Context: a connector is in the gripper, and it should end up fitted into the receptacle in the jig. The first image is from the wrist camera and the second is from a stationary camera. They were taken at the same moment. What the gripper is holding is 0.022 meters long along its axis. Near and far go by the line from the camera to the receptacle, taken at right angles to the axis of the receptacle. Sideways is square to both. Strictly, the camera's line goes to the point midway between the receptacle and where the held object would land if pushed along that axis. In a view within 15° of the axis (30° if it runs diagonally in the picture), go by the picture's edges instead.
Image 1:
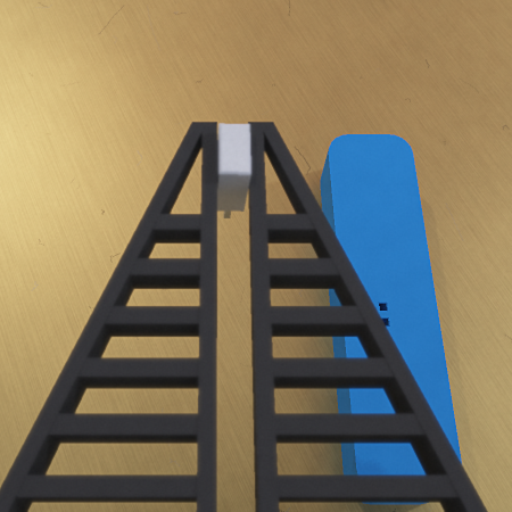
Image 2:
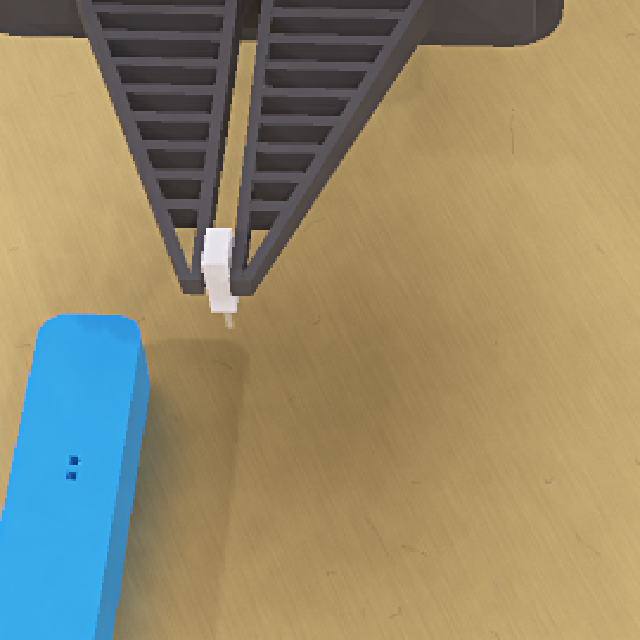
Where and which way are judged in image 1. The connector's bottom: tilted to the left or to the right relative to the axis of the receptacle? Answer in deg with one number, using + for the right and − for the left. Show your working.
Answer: Bottom at (226, 205)
20 mm back along its center line: (234, 153)
If it were straight, that would be at (228, 151)
The difference has a component of 6.3 px to the right
At about 6.81 px/mm, that's 6.3 / 6.81 = 0.9 mm
Its tail end leans asin(0.9 / 20) = 3° that way, so its bottom points to the left
Answer: -3

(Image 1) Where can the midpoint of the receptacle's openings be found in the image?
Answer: (383, 314)

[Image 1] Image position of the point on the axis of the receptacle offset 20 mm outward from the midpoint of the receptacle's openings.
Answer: (401, 288)

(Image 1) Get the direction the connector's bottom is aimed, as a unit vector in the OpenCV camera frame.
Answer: [-0.04, 0.53, 0.85]

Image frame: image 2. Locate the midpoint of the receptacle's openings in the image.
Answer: (73, 467)

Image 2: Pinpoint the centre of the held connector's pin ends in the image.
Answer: (231, 318)

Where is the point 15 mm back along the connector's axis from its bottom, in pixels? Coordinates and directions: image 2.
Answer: (221, 268)

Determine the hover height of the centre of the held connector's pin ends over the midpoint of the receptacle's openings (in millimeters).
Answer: 57.9

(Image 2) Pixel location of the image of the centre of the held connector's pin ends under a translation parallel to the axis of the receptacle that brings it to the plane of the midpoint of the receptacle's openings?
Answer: (253, 483)

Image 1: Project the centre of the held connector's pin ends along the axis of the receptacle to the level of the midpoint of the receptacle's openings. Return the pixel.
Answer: (224, 303)

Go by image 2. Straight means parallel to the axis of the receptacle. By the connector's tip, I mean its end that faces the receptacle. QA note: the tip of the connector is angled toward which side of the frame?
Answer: Right

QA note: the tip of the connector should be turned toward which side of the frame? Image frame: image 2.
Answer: Left
